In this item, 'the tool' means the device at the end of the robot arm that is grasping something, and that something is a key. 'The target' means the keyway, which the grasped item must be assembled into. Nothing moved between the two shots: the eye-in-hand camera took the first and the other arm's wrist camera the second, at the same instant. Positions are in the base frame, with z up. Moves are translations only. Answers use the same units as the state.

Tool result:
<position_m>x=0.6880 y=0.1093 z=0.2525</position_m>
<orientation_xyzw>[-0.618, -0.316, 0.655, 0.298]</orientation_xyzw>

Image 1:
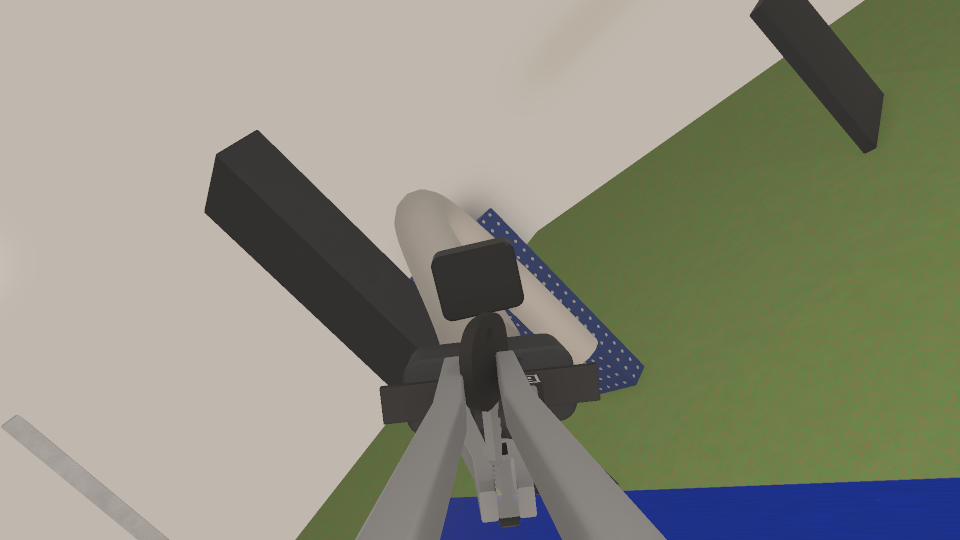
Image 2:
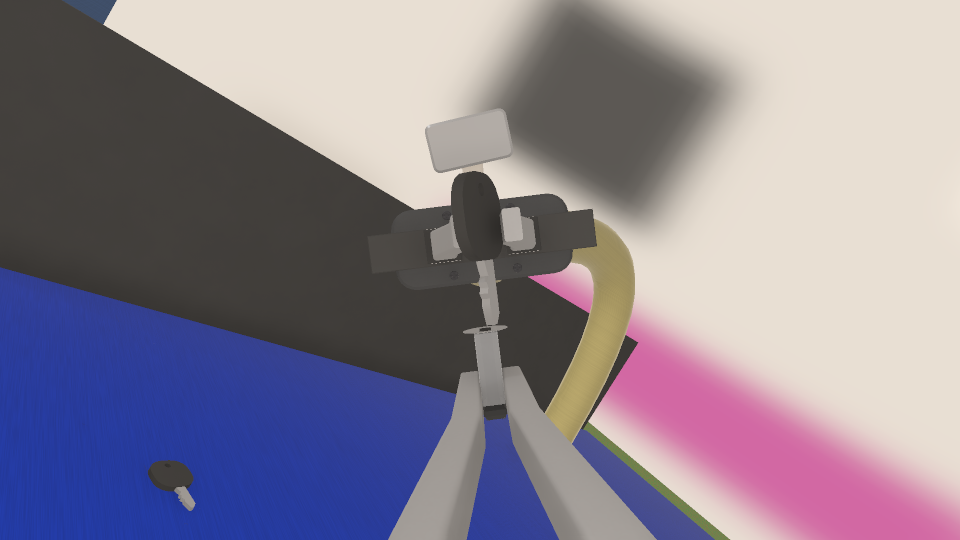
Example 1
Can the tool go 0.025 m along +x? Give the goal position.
x=0.7130 y=0.1093 z=0.2525
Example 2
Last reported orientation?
[-0.618, -0.316, 0.655, 0.298]
